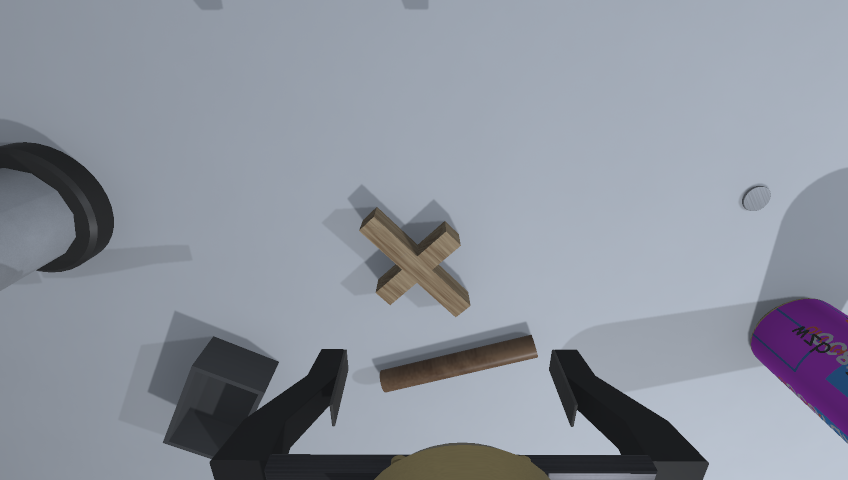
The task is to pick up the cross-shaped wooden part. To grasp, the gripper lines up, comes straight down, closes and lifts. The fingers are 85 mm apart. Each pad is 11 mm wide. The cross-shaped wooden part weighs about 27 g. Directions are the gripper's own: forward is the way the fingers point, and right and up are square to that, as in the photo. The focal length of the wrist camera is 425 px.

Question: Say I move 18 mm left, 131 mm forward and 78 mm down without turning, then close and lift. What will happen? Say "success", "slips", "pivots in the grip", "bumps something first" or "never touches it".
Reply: never touches it
